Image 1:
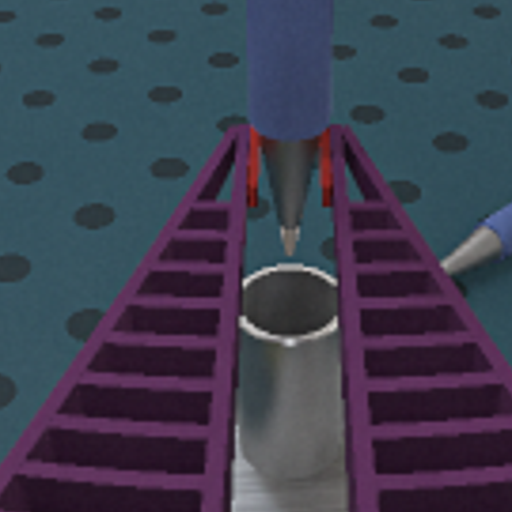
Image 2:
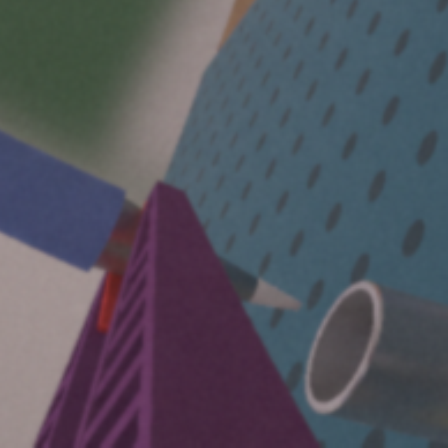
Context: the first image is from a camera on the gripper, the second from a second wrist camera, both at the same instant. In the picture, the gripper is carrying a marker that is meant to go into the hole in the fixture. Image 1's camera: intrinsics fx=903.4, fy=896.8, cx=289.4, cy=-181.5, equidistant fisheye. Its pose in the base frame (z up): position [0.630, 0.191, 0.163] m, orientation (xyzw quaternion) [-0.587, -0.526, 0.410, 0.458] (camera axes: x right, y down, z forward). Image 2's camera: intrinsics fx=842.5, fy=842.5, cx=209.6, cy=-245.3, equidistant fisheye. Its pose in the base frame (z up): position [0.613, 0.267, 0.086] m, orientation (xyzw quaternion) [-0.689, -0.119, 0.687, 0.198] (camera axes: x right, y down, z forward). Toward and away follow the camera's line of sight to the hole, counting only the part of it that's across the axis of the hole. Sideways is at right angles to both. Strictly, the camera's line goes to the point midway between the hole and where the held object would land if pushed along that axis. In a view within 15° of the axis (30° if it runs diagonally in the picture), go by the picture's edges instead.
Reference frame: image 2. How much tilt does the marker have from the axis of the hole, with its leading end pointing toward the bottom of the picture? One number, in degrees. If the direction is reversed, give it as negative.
0

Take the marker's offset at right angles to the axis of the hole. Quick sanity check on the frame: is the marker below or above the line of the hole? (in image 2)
Above

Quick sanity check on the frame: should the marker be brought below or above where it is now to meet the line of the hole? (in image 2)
Below

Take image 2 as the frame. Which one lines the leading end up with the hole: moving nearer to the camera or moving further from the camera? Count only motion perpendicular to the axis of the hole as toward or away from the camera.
Nearer

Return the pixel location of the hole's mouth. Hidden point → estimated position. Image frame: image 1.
[290, 301]

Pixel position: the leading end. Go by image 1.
[289, 253]

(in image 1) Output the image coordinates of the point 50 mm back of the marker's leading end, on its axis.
[289, 43]

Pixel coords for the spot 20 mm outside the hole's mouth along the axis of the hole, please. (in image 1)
[290, 229]

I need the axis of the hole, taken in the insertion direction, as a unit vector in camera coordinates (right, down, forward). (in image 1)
[0.00, 0.97, 0.24]

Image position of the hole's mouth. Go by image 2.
[340, 345]

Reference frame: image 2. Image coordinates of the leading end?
[298, 306]

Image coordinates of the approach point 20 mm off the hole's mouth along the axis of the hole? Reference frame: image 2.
[225, 307]

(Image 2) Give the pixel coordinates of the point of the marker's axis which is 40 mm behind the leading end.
[71, 215]

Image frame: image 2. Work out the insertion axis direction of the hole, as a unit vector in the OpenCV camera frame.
[0.90, 0.44, -0.02]

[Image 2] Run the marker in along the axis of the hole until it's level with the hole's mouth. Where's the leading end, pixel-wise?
[335, 318]

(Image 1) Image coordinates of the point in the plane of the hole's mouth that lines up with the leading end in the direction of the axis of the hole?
[289, 276]
